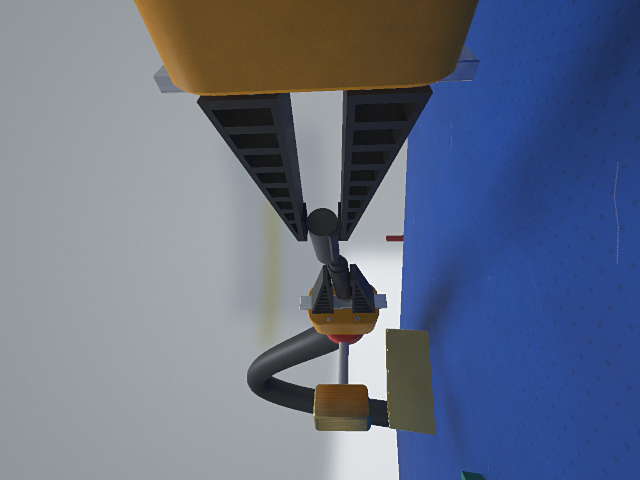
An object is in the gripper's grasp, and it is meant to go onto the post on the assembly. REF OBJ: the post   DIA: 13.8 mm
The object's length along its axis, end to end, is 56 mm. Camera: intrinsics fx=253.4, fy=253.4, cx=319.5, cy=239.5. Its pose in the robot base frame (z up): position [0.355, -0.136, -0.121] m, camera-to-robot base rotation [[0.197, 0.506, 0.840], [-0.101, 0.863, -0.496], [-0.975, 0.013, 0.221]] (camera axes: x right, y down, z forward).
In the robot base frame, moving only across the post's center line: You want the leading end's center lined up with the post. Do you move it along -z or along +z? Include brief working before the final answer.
Move right ≈ 5.6 mm, along [0.04, -0.30, -0.95]
Move farther from the camera ≈ -3.3 mm, along [-0.01, -0.95, 0.30]
z: 5.6 × -0.95 + -3.3 × 0.3 = -6.3 mm
So: -z

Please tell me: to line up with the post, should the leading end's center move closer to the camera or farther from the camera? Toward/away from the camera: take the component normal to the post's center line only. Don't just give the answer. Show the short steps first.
Leading end at (327,253), post at (335,257)
Gap along the axis ≈ 5.0 mm
Pushed straight on, it lands at (328,255)
Its miss has a component of 3.5 px farther from the camera
Scale that way ≈ 1.08 px/mm
Offset = 3.5 / 1.08 = 3.2 mm
So: closer

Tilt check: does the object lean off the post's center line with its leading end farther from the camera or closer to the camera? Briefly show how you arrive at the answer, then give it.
If it were straight, the object would be seen about 29° from end-on
It's seen about 20° from end-on
Its tail end leans 29 - 20 = 9° closer to the camera, so its leading end points farther from the camera
So: farther

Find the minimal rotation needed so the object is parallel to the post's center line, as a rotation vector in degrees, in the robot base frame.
[0, 5, 7]

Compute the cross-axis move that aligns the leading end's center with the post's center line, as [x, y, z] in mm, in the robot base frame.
[0.3, 1.4, -6.3]

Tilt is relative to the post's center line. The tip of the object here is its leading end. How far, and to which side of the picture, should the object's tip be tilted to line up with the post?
2° to the right

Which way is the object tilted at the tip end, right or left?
Left

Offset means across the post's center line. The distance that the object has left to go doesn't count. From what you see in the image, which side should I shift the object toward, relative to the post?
The right

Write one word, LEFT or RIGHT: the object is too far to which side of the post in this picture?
LEFT

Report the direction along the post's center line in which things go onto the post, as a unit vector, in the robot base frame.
[1.00, 0.00, 0.04]

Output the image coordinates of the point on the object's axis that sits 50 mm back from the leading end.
(322,226)

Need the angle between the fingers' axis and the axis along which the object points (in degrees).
14°

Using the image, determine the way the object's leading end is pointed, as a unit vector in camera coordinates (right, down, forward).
[0.09, 0.39, 0.92]

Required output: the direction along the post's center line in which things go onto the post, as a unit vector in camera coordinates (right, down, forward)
[0.16, 0.51, 0.85]
